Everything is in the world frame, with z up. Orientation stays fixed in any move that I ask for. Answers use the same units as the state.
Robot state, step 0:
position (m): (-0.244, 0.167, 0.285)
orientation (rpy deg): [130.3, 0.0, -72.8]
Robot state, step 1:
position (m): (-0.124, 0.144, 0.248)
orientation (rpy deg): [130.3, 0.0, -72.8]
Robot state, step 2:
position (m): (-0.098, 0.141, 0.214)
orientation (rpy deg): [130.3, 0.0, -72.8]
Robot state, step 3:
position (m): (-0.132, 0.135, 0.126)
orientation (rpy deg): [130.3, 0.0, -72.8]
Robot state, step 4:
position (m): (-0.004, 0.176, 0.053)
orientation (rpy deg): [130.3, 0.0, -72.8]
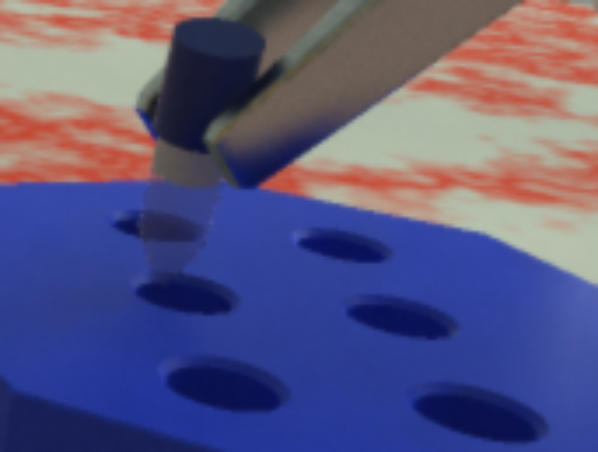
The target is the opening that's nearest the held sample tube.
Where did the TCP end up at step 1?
(-0.124, 0.144, 0.248)
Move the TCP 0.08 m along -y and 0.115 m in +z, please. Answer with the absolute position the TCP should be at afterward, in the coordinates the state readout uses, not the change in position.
(-0.004, 0.096, 0.168)
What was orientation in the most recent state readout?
[130.3, 0.0, -72.8]
